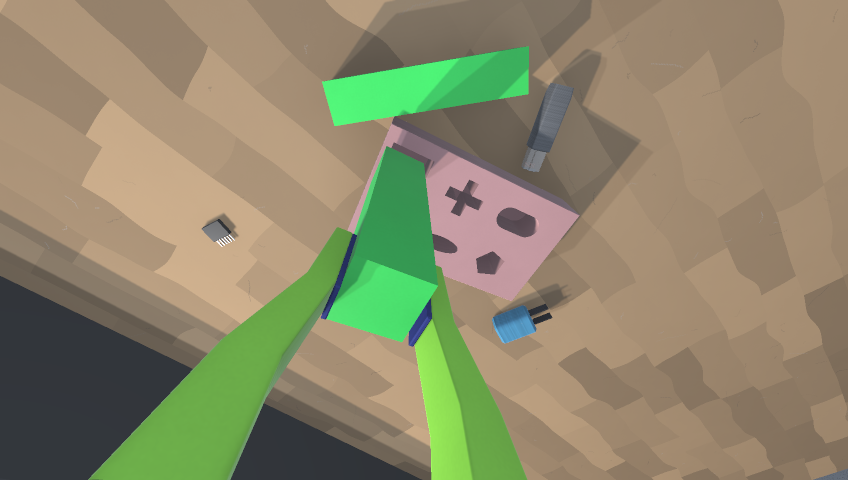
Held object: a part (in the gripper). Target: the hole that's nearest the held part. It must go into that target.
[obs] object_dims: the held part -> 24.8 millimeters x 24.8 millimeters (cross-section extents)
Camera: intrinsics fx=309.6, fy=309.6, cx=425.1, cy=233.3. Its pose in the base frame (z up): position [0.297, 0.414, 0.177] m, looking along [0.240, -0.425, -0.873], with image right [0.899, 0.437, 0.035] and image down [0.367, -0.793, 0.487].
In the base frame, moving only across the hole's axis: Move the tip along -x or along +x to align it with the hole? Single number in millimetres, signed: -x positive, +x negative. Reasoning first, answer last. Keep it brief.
Move right ≈ 5.0 mm, along [0.95, 0.31, 0.00]
Move farther from the camera ≈ 1.3 mm, along [0.31, -0.95, 0.00]
x: 5.0 × 0.95 + 1.3 × 0.31 = 5.2 mm
Final answer: -5.2
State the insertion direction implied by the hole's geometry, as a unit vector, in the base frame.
[0.00, 0.00, -1.00]
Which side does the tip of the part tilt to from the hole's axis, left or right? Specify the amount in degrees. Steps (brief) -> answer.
Tip at [397, 172]
50 mm back along its center line: [393, 205]
If it were straight, that would be at [392, 205]
The difference has a component of 0.4 px right
At about 2.09 px/mm, that's 0.4 / 2.09 = 0.2 mm
Its rear end leans asin(0.2 / 50) = 0° that way
Final answer: 0°
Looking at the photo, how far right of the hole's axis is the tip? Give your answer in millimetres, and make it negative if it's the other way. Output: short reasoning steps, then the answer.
Tip at [397, 172], hole at [405, 171]
Gap along the axis ≈ 7.7 mm
Pushed straight in, it lands at [397, 168]
Its miss has a component of 7.8 px left
Scale that way ≈ 1.56 px/mm
Offset = 7.8 / 1.56 = 5.0 mm
Final answer: -5.0
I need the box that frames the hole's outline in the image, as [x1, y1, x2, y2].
[376, 142, 434, 198]
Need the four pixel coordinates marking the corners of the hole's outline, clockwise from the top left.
[393, 142], [434, 161], [415, 198], [376, 181]
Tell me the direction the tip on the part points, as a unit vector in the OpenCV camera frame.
[-0.04, -0.49, 0.87]
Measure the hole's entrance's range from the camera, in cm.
20.5 cm
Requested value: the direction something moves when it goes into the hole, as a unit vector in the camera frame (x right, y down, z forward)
[-0.03, -0.49, 0.87]
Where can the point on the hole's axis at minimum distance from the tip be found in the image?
[405, 175]
